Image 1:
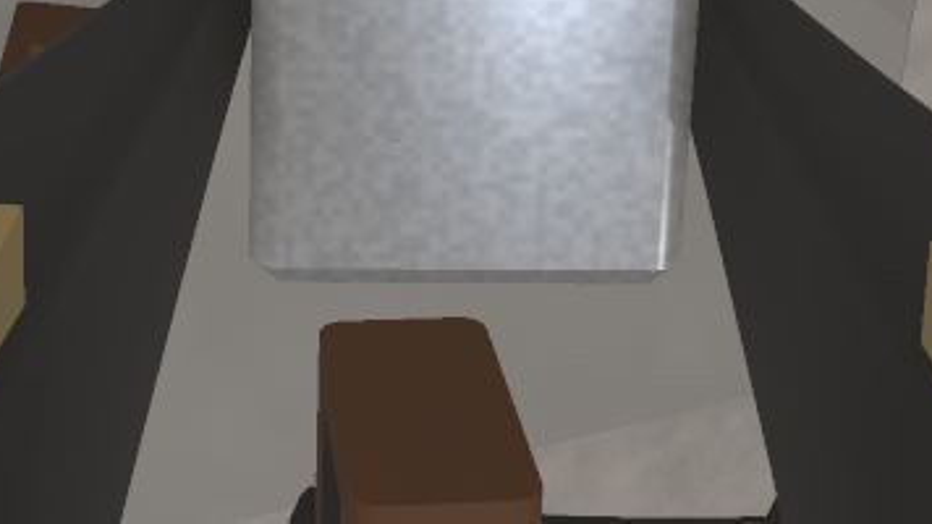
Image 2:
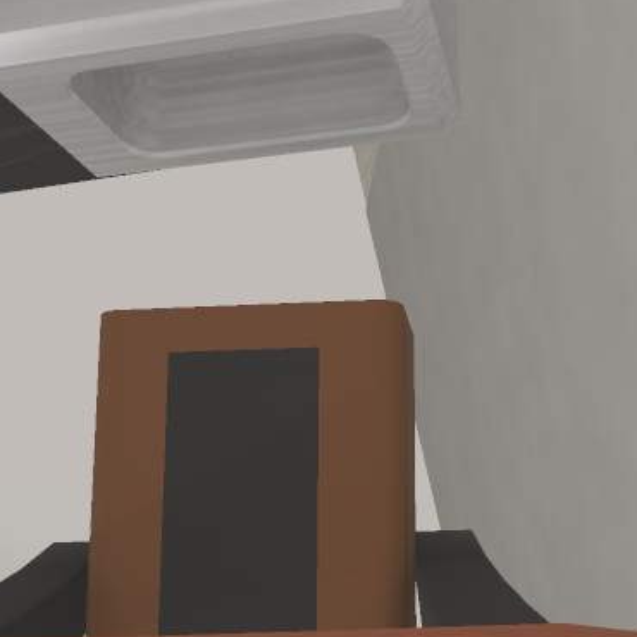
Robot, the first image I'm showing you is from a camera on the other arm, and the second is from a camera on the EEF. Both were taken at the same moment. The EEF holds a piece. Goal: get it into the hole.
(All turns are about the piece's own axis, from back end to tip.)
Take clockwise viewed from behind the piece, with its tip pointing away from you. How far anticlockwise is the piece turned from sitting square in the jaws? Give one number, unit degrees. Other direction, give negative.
8
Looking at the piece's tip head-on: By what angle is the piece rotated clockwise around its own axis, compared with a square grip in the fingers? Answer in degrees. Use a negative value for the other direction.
8
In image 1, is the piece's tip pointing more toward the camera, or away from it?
toward
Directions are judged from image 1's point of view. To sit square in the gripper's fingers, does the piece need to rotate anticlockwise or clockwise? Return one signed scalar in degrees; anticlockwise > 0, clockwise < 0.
8
